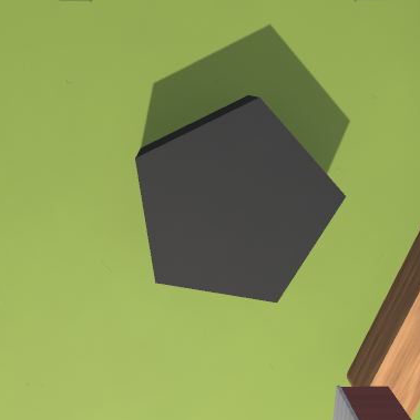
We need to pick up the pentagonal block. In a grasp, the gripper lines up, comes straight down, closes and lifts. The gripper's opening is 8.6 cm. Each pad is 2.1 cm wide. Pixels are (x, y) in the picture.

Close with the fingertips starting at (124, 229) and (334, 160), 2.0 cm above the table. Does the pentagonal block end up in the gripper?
Yes
